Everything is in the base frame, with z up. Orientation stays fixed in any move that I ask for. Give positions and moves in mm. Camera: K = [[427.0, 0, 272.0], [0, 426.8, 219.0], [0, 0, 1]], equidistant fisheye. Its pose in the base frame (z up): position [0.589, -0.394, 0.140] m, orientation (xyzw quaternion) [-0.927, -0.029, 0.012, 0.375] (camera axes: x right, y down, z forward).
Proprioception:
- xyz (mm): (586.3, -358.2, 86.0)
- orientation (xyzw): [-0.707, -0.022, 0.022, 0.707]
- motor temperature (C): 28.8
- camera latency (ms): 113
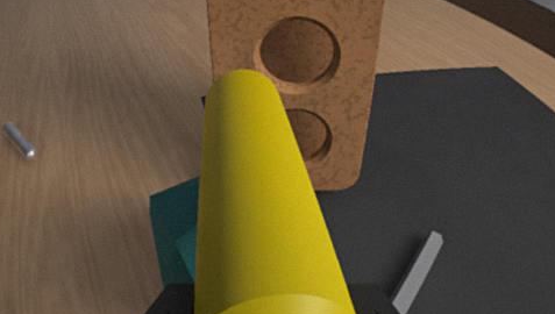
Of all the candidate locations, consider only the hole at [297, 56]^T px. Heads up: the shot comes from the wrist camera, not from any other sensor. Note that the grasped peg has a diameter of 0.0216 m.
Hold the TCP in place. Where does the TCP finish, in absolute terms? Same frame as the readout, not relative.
(586.3, -358.2, 86.0)

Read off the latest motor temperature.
28.8 C

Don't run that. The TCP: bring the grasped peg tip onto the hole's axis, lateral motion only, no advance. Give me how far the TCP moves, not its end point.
(17.3, 1.1, 1.8)
